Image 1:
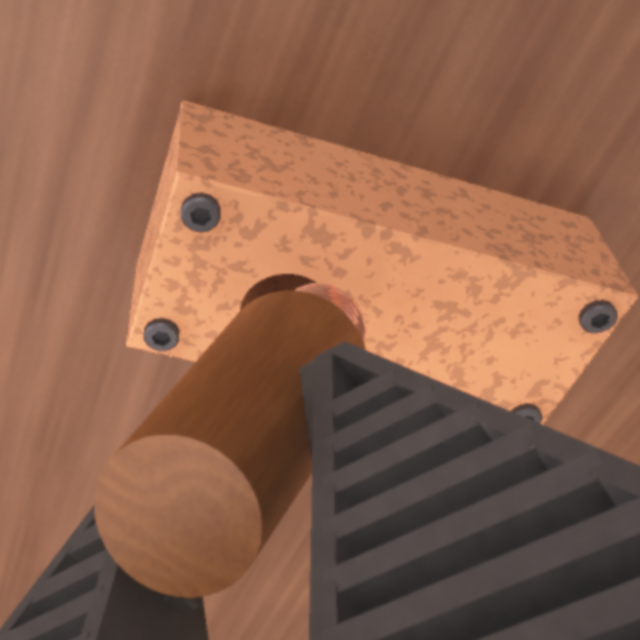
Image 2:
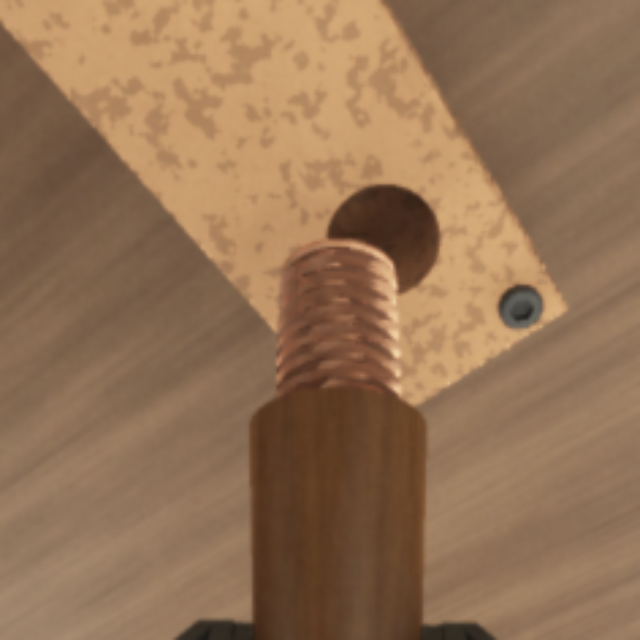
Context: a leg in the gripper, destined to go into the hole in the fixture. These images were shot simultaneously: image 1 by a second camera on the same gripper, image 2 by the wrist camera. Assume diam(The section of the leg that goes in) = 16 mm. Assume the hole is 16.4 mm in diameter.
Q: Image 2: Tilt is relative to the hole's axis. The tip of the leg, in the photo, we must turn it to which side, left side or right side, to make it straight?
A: left

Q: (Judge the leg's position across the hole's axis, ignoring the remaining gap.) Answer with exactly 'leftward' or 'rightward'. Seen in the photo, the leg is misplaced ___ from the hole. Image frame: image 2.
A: leftward

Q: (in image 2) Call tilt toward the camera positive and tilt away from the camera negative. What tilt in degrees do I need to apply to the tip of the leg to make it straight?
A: -29°

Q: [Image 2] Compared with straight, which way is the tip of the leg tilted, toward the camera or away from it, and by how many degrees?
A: Toward the camera, 29°

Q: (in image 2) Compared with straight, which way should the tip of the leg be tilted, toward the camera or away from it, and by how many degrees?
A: Away from the camera, 29°
